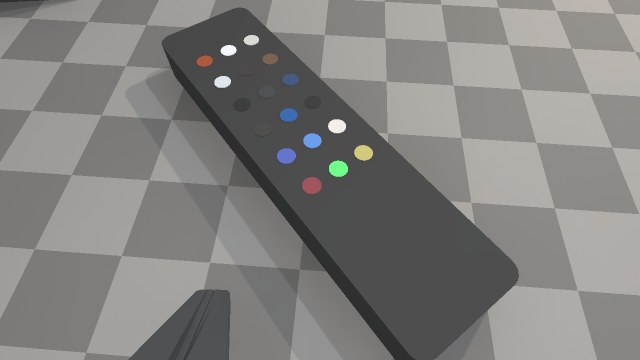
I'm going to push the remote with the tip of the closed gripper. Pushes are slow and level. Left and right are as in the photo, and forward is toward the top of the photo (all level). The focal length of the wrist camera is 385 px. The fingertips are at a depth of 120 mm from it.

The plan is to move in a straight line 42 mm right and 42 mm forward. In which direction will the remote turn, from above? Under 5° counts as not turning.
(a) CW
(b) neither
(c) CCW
c

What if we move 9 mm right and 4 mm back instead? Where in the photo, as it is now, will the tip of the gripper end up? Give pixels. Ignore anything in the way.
(243, 308)

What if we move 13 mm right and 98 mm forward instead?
(276, 73)

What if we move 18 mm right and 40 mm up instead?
(257, 245)
